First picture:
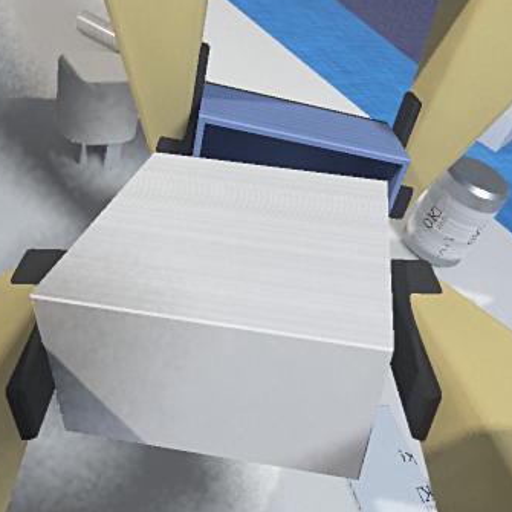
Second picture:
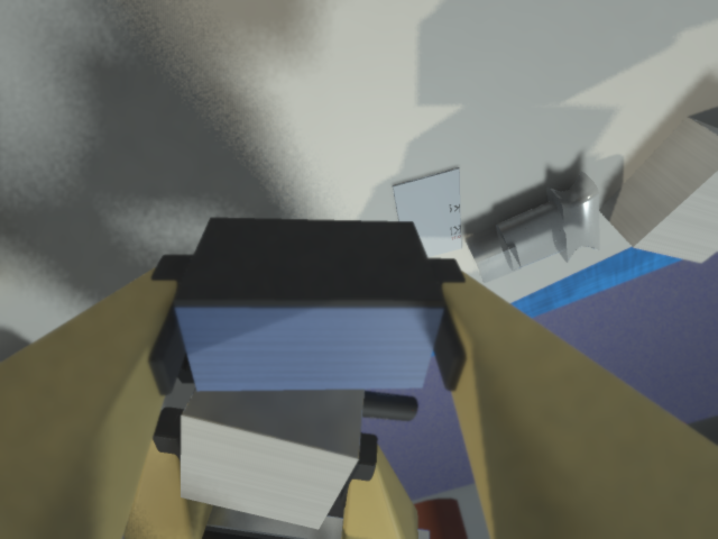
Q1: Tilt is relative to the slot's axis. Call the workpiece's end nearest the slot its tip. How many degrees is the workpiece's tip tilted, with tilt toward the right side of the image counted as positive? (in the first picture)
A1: 12°
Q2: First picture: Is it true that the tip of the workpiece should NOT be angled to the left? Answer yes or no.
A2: no
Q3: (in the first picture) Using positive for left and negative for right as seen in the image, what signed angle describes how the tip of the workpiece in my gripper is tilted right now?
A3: -12°
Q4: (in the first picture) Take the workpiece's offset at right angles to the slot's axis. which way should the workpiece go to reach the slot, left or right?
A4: right
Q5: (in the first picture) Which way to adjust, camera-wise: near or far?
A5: Far.
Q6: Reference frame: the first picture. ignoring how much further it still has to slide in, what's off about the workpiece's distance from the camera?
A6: it's too close
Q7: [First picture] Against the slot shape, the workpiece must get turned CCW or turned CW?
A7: CW
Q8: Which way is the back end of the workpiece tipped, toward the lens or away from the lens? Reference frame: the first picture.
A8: Toward the lens
